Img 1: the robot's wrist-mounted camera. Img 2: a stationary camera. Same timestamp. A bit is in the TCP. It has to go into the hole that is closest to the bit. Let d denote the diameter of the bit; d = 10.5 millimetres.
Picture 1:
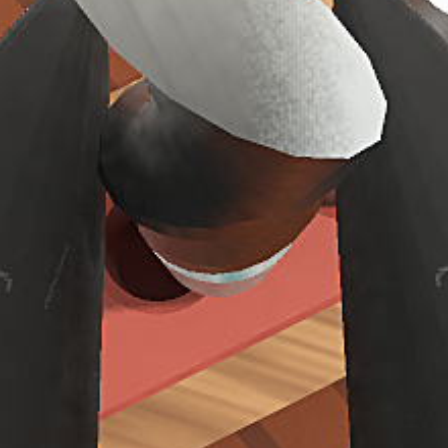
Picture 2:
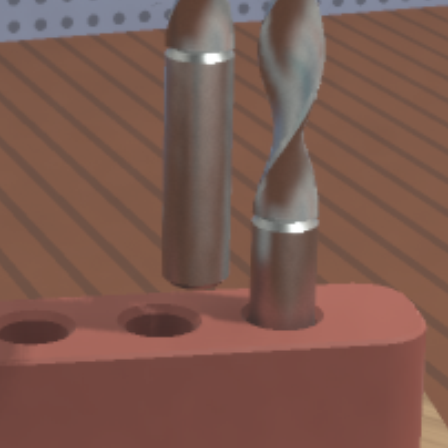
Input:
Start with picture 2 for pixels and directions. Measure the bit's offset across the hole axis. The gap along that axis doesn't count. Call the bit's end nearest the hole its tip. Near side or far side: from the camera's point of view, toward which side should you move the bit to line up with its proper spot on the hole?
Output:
Far side

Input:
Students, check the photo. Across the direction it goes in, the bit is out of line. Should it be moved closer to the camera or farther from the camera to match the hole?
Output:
Farther

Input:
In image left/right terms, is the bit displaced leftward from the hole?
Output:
No
